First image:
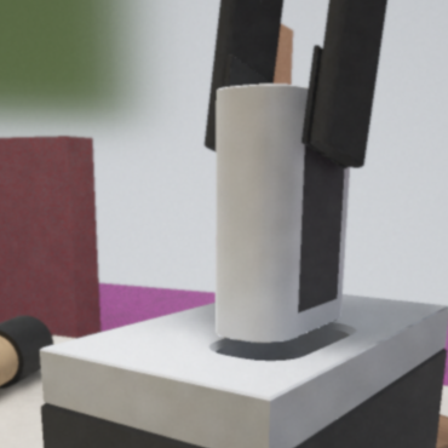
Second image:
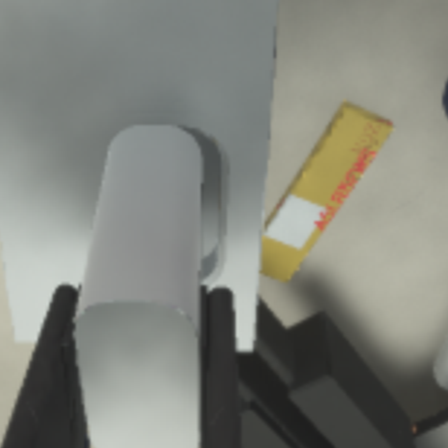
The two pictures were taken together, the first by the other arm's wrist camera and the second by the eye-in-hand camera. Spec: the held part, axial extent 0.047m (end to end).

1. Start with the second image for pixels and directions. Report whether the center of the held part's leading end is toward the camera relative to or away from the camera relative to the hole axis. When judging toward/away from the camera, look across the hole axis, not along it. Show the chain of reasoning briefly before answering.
The second image: leading end at (156, 207), hole at (173, 216)
The first image: leading end at (281, 323), hole at (286, 337)
Let g be the gap along the axis, d the offset away from the second image's camera, and s the offset to the right in the second image
s ≈ -3.4 mm
In the second image it looks -1.4 mm out along the axis: 0.59 g + 0.81 d + 0.01 s = -1.4
In the first image it looks 3.0 mm out along the axis: 0.97 g - 0.2 d - 0.12 s = 3.0
Solving: g = 2.0 mm, d = -3.2 mm
Final answer: toward

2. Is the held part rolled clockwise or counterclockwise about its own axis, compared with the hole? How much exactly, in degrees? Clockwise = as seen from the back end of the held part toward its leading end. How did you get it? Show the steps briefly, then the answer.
Across its leading end, its midline runs from (112, 207) to (202, 207)
Matched to the hole, that would run from (112, 206) to (202, 208)
So it's rolled about 2° counterclockwise
Final answer: 2° counterclockwise

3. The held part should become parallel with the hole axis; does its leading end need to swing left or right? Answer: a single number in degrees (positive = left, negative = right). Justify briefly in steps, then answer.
Leading end at (156, 207)
30 mm back along its center line: (146, 314)
If it were straight, that would be at (147, 313)
The difference has a component of 0.9 px left
At about 6.16 px/mm, that's 0.9 / 6.16 = 0.1 mm
Its back end leans asin(0.1 / 30) = 0° that way
Final answer: 0

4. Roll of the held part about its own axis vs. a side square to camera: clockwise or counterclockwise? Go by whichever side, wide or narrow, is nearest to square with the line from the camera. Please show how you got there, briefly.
Across its leading end, its midline runs from (112, 207) to (202, 207)
Square to the camera, that would run from (112, 203) to (201, 212)
So it's rolled about 6° counterclockwise
Final answer: counterclockwise
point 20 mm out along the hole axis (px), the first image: (290, 244)
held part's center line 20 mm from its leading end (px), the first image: (284, 232)
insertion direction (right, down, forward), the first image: [0.00, 0.96, 0.29]
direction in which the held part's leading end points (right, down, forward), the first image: [0.00, 0.96, 0.29]
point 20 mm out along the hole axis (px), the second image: (170, 282)
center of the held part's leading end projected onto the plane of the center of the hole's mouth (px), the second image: (157, 201)
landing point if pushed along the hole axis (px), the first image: (281, 332)
